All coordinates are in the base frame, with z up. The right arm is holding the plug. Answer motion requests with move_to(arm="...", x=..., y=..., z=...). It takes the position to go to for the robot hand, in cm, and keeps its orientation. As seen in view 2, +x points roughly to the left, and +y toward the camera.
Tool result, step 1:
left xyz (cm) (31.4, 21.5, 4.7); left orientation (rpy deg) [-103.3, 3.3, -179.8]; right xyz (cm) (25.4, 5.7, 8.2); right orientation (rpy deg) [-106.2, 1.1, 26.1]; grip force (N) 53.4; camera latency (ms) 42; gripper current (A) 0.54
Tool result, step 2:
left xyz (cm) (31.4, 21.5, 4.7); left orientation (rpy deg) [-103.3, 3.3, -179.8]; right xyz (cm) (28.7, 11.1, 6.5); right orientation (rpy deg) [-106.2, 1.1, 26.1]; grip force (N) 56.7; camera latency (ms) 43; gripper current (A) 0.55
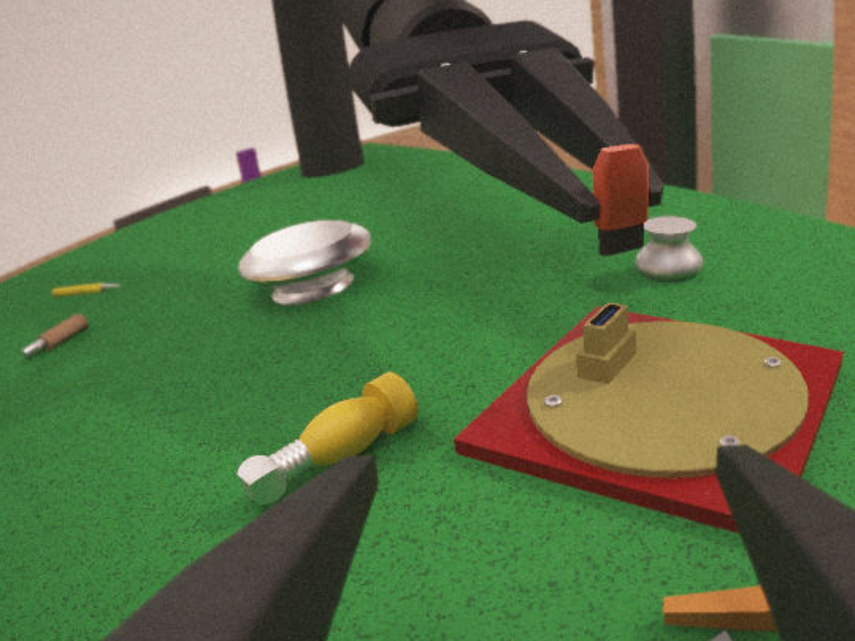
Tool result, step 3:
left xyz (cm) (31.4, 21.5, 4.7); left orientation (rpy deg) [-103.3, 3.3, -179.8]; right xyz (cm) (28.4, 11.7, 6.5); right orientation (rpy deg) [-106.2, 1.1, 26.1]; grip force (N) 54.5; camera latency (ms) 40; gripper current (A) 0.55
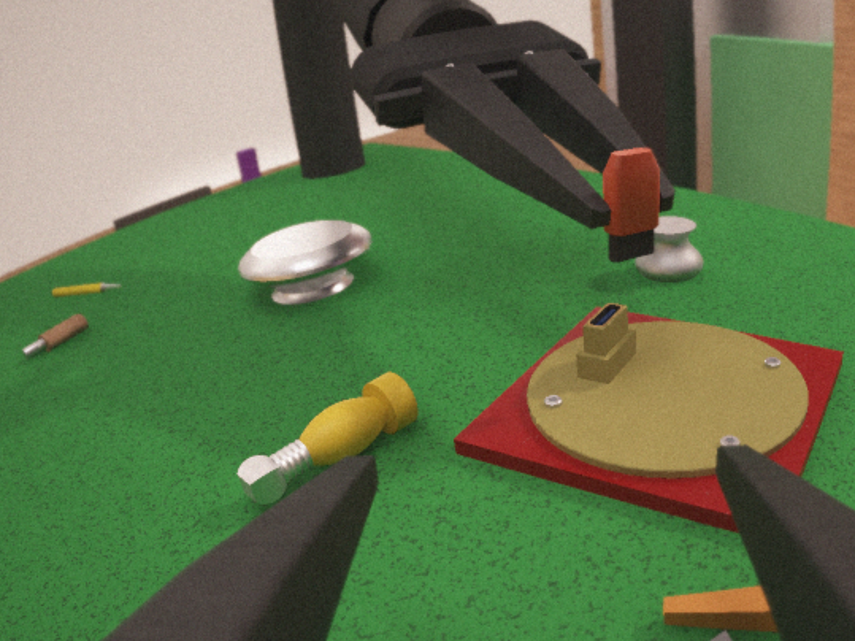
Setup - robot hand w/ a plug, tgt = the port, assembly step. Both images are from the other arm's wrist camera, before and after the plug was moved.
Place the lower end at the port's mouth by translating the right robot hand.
move_to(arm="right", x=29.3, y=11.2, z=4.3)
